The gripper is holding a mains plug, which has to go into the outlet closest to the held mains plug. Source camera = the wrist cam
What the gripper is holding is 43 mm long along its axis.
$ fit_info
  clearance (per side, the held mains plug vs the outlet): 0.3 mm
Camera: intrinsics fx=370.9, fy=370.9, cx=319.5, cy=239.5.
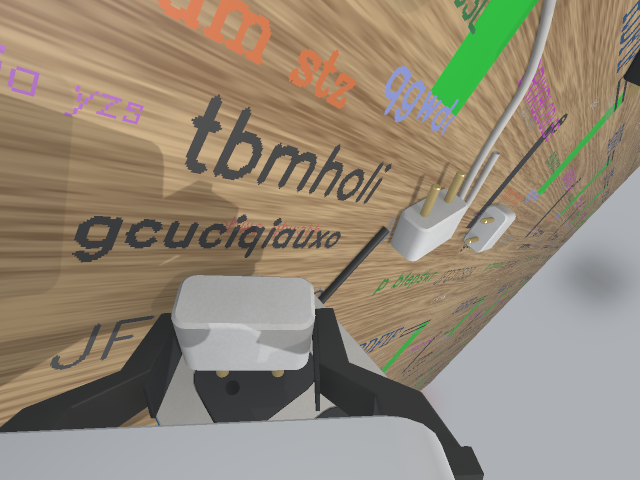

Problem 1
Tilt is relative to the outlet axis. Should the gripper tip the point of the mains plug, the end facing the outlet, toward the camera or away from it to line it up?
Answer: Away from it
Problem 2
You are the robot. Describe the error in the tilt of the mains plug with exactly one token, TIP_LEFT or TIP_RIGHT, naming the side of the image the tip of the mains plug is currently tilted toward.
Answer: TIP_LEFT
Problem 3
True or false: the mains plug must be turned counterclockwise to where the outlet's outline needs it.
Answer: True
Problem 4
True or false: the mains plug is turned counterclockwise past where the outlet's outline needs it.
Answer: False
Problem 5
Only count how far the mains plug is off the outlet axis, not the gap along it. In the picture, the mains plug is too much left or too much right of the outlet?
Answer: Too much left
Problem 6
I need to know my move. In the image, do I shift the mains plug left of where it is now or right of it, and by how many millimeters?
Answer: Right of it, 2.0 mm
